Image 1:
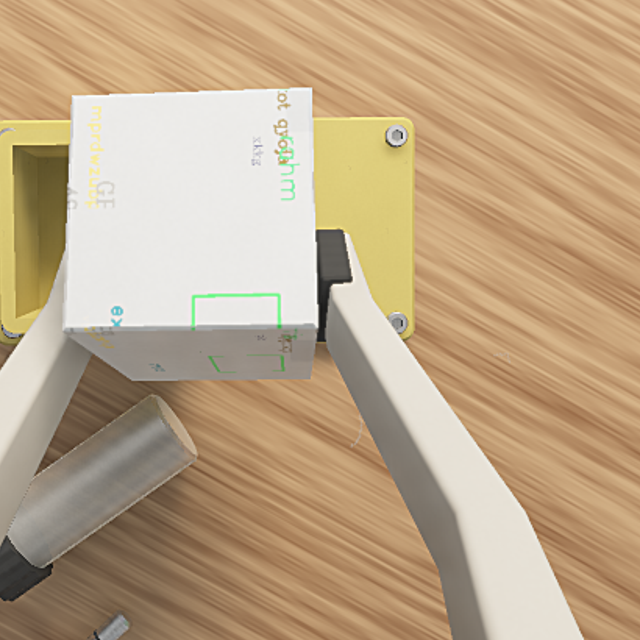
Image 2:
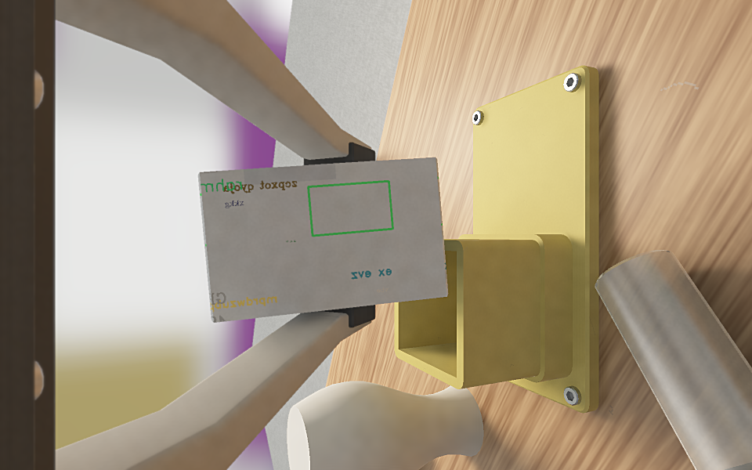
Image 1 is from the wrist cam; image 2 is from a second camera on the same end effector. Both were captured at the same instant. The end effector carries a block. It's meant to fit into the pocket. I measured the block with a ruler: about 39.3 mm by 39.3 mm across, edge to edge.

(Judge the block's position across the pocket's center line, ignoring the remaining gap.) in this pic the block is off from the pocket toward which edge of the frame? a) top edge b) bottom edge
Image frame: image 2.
a

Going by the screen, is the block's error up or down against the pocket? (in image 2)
The error is up on the screen.

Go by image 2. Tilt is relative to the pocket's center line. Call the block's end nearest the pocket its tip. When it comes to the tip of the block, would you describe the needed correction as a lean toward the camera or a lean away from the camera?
Away

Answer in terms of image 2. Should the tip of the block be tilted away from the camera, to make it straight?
Yes

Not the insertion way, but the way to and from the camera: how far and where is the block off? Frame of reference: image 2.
16.6 mm too close to the camera

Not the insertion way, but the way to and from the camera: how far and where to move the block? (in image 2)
16.6 mm farther from the camera
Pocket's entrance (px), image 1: [100, 231]
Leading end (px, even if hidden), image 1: [221, 293]
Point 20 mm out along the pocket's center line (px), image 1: [89, 230]
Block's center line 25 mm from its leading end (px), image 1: [211, 266]
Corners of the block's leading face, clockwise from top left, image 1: [139, 214], [303, 210], [307, 376], [136, 378]
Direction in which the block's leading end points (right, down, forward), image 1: [0.08, 0.23, 0.97]
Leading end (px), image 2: [425, 227]
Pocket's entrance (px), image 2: [424, 305]
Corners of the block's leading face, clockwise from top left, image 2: [407, 175], [437, 159], [448, 293], [415, 279]
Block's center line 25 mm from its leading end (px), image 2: [348, 233]
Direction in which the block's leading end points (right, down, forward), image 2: [0.98, -0.09, 0.15]
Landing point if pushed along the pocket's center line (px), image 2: [446, 227]
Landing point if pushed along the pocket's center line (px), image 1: [220, 291]

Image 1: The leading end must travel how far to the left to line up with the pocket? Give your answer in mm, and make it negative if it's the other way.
+28.0

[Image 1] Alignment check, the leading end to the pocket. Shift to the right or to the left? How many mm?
Left, 28.0 mm
